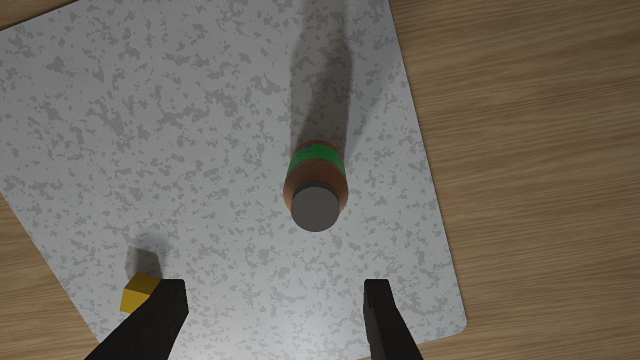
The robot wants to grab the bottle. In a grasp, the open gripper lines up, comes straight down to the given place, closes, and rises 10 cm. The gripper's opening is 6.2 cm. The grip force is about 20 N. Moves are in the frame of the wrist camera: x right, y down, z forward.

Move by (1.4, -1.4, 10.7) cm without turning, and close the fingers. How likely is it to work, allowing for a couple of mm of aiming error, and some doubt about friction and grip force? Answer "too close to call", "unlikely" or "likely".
unlikely

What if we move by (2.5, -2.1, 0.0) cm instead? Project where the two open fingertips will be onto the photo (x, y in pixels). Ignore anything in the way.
(259, 236) and (435, 236)

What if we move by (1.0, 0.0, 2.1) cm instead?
(229, 280) and (382, 280)

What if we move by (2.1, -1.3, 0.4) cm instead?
(249, 258) and (420, 258)

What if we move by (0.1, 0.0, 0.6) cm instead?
(196, 291) and (365, 291)

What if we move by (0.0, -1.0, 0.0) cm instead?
(187, 267) and (363, 267)

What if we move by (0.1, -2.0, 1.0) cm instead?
(198, 234) and (362, 234)

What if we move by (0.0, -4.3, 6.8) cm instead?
(231, 175) and (348, 175)

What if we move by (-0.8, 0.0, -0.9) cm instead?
(154, 304) and (342, 304)
